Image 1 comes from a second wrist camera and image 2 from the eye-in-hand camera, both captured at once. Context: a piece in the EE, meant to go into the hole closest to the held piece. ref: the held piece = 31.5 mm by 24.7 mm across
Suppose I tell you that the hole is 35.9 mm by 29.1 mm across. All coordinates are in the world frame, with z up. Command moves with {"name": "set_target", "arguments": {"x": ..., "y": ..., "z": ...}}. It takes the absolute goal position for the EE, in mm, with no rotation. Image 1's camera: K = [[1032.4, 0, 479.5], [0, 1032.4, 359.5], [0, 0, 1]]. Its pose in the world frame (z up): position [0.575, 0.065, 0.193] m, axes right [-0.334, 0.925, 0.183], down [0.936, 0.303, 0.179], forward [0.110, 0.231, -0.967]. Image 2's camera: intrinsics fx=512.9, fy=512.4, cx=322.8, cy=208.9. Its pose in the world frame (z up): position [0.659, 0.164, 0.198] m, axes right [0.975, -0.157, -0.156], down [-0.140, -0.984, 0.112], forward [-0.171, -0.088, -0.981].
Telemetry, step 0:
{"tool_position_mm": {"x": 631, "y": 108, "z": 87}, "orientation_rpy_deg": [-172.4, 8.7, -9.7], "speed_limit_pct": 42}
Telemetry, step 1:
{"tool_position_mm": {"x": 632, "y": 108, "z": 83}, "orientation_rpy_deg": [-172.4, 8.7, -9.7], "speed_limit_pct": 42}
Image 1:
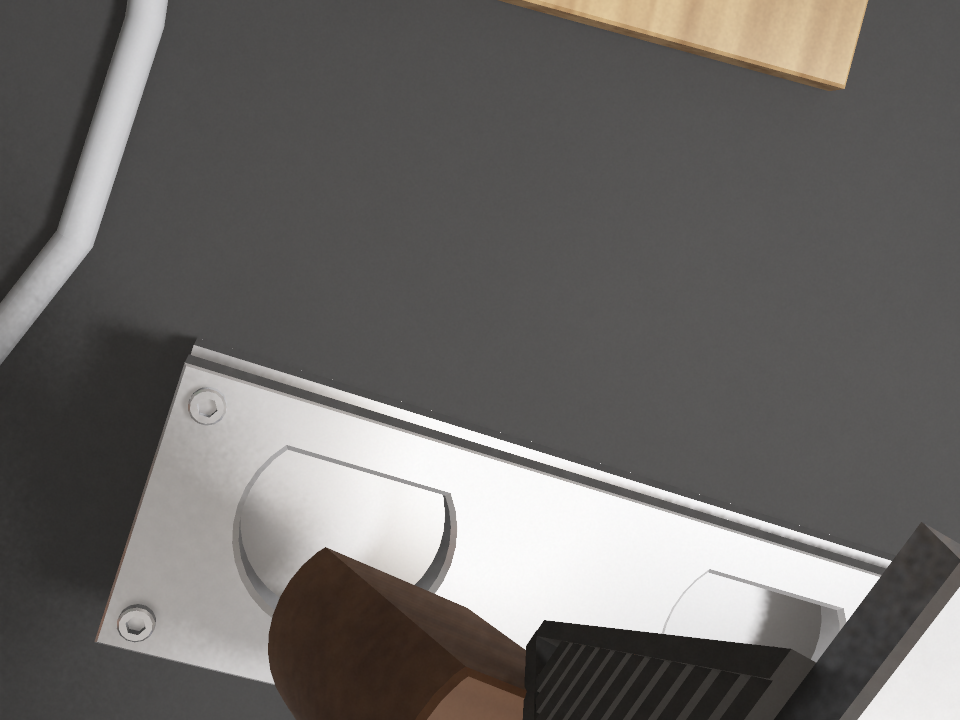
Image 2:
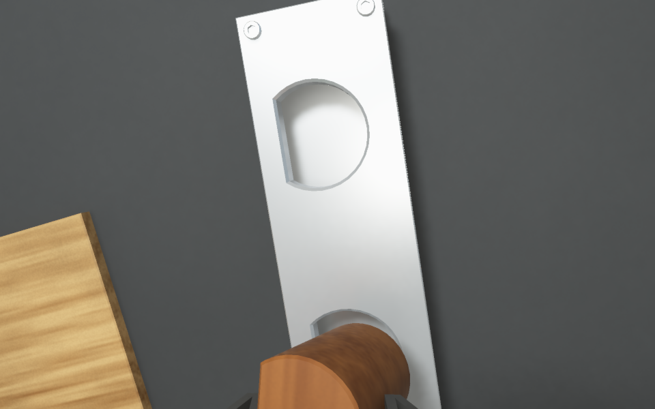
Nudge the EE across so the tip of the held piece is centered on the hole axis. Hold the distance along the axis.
{"name": "set_target", "arguments": {"x": 626, "y": 104, "z": 83}}
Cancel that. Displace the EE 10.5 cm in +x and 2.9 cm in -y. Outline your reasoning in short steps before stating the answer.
Now at {"x": 632, "y": 108, "z": 83}
Move by {"x": 105, "y": -29, "z": 0}
x: 632 + 105 = 737
y: 108 - 29 = 79
z: 83 + 0 = 83
Answer: {"name": "set_target", "arguments": {"x": 737, "y": 79, "z": 83}}
